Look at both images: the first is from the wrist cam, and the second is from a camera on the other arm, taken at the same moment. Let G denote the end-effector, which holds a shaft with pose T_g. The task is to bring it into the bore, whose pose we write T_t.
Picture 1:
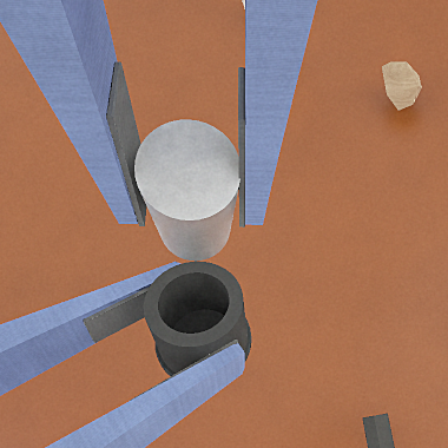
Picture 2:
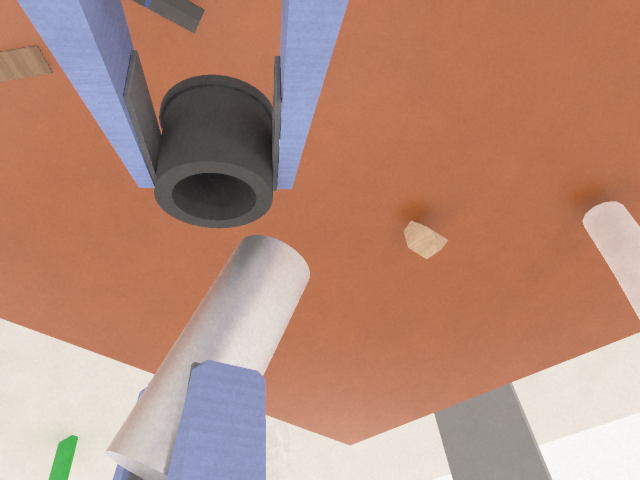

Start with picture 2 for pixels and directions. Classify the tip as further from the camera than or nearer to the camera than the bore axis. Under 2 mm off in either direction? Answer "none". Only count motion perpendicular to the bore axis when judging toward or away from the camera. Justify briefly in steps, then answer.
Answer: Picture 2: tip at (273, 262), bore at (214, 198)
Picture 1: tip at (195, 226), bore at (193, 301)
Let g be the gap along the axis, d the offset away from picture 2's camera, and s the offset to the right in picture 2
s ≈ 17.6 mm
In picture 2 it looks 18.3 mm out along the axis: 0.82 g + 0.57 d - 0.04 s = 18.3
In picture 1 it looks 6.8 mm across the axis (right is positive): 0.97 d - 0.26 s = 6.8
Solving: g = 15.0 mm, d = 11.7 mm
Answer: Further
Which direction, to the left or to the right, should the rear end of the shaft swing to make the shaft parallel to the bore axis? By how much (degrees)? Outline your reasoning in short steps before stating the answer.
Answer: Tip at (273, 262)
50 mm back along its center line: (186, 419)
If it were straight, that would be at (277, 442)
The difference has a component of 90.8 px to the left
At about 4.18 px/mm, that's 90.8 / 4.18 = 21.7 mm
Its rear end leans asin(21.7 / 50) = 26° that way, so its tip points to the right
Answer: Right, 26 degrees
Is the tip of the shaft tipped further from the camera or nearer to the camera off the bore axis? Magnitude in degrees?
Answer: Further, 8 degrees
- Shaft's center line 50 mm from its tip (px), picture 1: (190, 185)
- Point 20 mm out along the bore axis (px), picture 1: (185, 270)
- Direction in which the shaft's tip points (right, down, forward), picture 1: [-0.19, 0.12, 0.97]
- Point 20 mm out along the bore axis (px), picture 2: (211, 259)
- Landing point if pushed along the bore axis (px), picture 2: (272, 220)
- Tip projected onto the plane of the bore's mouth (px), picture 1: (200, 251)
